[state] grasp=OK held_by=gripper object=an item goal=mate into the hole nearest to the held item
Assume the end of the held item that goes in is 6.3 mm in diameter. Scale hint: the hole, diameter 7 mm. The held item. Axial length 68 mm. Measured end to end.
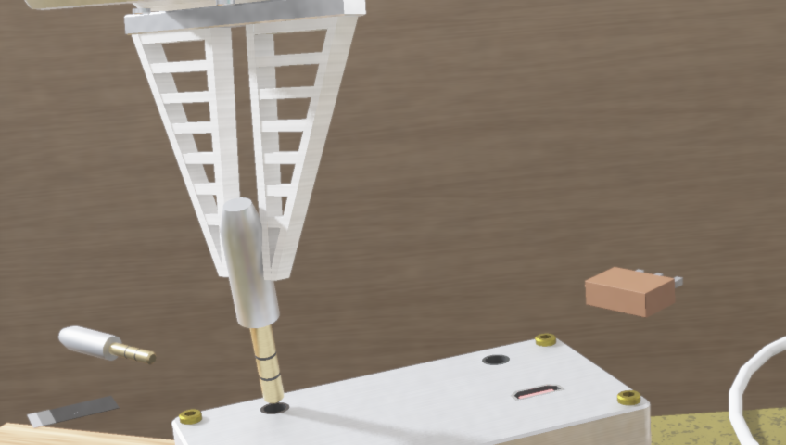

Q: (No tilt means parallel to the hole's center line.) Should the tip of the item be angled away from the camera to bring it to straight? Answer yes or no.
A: no

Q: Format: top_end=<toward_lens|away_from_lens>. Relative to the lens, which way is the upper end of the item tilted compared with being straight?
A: top_end=toward_lens

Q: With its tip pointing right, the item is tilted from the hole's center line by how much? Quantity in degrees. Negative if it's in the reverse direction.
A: 4

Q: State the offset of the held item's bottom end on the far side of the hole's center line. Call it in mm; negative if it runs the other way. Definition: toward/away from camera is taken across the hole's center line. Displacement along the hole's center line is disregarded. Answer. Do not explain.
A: 0

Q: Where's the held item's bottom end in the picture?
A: (274, 399)

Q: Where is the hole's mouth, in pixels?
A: (274, 408)

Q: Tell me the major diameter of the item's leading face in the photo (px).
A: 15 px

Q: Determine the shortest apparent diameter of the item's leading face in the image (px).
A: 8 px

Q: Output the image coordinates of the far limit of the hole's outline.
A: (274, 403)

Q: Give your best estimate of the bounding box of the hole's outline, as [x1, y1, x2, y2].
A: [263, 403, 286, 413]

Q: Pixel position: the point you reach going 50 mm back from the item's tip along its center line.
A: (247, 258)

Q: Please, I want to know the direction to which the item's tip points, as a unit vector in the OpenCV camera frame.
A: [0.11, 0.87, 0.48]

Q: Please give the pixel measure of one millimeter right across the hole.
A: 3.3

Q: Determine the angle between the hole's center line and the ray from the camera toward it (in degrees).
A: 67 degrees

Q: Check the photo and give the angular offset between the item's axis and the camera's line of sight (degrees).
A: 55 degrees

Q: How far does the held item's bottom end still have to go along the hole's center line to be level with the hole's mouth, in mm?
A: 3 mm

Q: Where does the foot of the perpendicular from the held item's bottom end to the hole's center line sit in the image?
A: (273, 399)

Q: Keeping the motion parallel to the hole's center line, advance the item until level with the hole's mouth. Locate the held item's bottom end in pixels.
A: (275, 407)

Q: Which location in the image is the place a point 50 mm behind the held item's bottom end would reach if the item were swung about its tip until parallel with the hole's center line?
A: (256, 242)
